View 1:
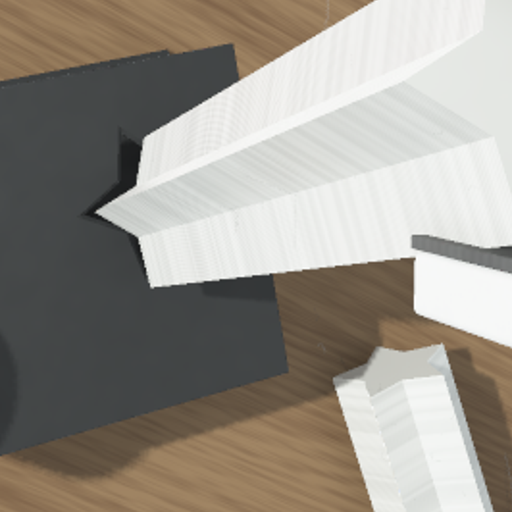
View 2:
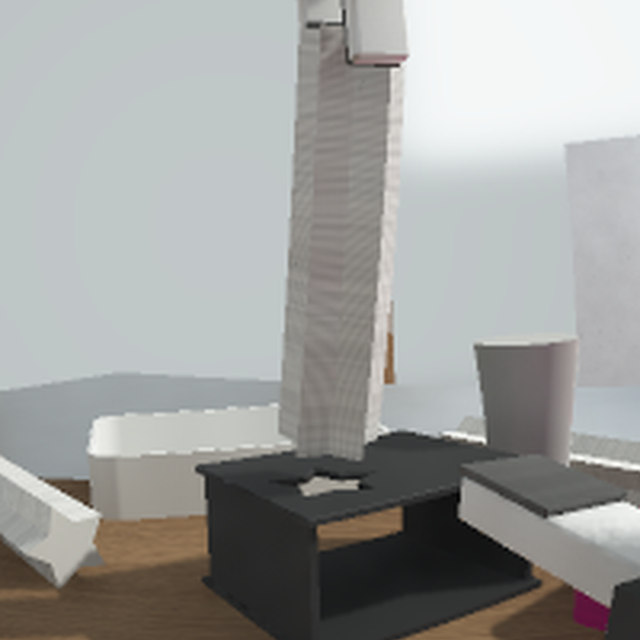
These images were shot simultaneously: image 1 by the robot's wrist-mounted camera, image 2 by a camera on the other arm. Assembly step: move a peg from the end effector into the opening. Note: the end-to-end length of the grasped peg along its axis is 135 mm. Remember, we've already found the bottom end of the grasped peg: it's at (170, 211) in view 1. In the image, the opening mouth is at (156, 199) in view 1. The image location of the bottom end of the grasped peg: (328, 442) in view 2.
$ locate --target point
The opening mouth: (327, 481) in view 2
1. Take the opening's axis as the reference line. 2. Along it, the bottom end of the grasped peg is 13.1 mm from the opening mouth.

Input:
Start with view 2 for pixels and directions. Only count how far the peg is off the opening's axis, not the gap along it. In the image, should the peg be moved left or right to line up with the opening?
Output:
Left
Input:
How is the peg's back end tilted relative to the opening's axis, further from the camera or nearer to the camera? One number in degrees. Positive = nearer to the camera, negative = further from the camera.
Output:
11
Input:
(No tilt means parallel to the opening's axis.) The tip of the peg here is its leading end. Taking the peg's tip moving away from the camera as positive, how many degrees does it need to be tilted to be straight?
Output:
-11°
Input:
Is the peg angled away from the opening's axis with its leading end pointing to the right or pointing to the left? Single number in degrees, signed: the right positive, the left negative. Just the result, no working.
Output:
-7
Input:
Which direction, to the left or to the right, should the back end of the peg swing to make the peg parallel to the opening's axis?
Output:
Left
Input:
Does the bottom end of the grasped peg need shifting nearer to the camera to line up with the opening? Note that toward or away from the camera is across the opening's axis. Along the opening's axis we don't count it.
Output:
Yes
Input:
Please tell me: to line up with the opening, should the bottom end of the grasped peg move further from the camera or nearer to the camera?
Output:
Nearer
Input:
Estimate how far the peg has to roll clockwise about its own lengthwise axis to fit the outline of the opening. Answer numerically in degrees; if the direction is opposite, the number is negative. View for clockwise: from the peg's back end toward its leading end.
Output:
-12
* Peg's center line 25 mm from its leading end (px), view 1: (207, 199)
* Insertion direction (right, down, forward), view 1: [-0.28, -0.02, 0.96]
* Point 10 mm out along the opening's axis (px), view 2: (326, 452)
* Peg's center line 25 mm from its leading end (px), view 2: (333, 372)
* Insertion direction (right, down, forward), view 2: [0.05, 1.00, -0.06]
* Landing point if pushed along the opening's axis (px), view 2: (329, 479)
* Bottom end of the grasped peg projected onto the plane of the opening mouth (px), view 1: (151, 205)
